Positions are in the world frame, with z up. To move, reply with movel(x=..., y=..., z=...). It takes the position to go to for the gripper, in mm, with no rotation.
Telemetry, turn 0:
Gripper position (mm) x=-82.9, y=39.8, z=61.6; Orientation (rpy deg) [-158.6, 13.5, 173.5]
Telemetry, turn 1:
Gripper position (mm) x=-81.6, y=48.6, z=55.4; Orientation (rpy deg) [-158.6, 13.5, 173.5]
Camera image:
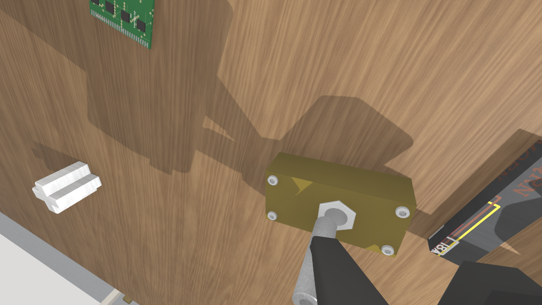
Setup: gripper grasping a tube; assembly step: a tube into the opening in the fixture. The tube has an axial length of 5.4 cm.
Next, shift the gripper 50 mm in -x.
movel(x=-131.6, y=48.6, z=55.4)
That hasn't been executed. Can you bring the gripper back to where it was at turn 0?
movel(x=-82.9, y=39.8, z=61.6)
